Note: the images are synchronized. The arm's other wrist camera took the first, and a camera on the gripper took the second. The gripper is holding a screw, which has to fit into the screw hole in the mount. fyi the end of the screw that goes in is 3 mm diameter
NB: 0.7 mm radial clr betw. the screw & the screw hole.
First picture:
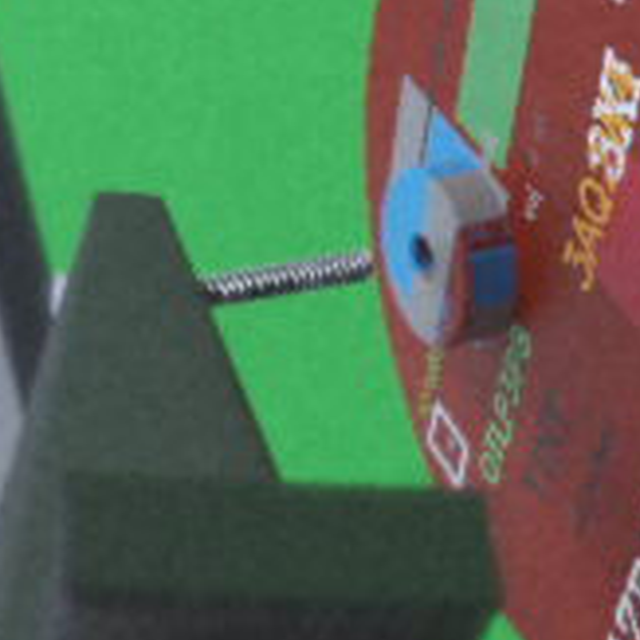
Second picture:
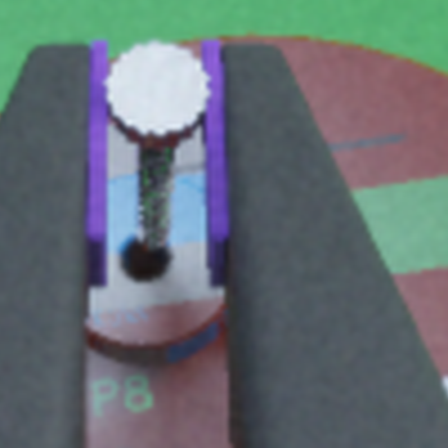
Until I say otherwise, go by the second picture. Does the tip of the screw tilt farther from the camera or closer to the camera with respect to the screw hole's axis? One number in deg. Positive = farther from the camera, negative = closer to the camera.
+1.1
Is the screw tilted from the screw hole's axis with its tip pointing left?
yes
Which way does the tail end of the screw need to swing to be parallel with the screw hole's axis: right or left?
left
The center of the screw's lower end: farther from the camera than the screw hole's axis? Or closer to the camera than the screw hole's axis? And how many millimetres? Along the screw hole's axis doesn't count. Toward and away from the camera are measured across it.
0 mm
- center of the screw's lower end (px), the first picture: (365, 265)
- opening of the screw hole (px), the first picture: (421, 259)
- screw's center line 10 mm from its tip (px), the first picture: (262, 283)
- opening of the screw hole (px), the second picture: (144, 257)
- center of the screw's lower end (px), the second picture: (153, 233)
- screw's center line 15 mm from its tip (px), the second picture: (155, 160)
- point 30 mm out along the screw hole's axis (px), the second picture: (121, 103)
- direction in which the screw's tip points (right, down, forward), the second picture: [0.00, 0.55, 0.83]
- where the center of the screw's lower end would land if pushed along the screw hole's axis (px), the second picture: (157, 259)
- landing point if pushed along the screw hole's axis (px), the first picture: (424, 252)
